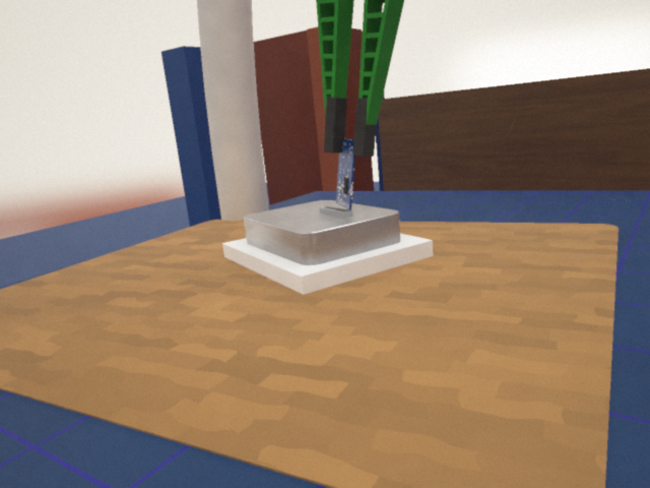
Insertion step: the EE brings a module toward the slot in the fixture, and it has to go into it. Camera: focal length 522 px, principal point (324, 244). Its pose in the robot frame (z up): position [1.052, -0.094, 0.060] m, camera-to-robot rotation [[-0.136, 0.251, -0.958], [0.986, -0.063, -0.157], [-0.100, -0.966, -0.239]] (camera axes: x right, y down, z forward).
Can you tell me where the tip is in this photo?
(343, 206)
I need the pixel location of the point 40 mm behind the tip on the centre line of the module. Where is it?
(347, 150)
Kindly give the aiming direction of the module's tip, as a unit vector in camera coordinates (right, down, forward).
[-0.06, 0.97, 0.24]
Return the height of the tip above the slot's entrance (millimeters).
1 mm
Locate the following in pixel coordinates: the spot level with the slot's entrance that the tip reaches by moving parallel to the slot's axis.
(343, 207)
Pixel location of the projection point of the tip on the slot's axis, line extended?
(335, 207)
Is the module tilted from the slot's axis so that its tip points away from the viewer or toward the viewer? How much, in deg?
Away, 0.1°
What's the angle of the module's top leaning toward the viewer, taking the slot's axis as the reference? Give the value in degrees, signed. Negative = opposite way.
+0.1
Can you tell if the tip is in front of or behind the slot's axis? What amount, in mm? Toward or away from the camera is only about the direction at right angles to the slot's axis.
Unclear from this view: probably between 11 mm in front and 6 mm behind. A closer look or another angle would help.
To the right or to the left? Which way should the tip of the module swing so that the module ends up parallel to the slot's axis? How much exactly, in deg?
Right, 9.1°
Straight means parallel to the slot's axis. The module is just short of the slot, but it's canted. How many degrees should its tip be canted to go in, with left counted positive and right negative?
-9.1°
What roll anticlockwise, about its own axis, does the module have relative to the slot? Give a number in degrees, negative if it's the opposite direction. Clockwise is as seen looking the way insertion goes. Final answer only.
-12.5
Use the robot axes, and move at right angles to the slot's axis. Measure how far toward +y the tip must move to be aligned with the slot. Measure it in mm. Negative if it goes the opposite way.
-6
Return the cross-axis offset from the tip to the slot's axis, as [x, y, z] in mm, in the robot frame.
[1.9, -5.9, 0.0]
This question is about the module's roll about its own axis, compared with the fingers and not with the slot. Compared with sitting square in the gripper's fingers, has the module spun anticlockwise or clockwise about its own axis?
Clockwise
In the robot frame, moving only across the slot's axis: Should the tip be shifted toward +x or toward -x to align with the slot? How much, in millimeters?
Can't tell exactly from this view: probably between 5 mm -x and 9 mm +x. I'd look again from closer, or from another side.
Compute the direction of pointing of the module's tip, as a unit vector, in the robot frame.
[0.02, -0.16, -0.99]
